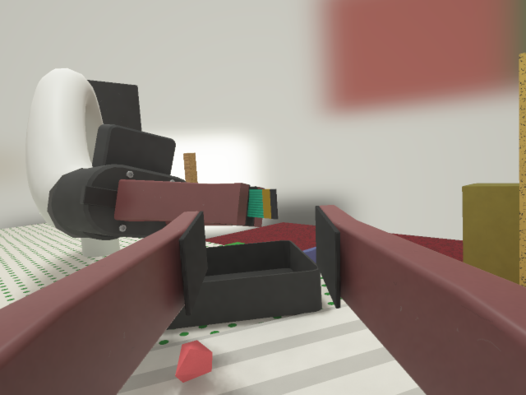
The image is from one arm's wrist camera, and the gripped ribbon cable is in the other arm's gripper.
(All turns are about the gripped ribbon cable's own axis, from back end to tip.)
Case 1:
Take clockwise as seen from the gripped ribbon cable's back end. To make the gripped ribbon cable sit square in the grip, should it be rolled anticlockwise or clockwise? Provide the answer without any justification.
Anticlockwise

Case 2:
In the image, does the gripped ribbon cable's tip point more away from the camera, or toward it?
Toward

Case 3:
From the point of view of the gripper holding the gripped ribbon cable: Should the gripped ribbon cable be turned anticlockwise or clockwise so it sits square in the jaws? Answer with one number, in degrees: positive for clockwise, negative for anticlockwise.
-13

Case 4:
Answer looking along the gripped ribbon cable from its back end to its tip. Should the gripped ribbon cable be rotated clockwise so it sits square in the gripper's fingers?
No
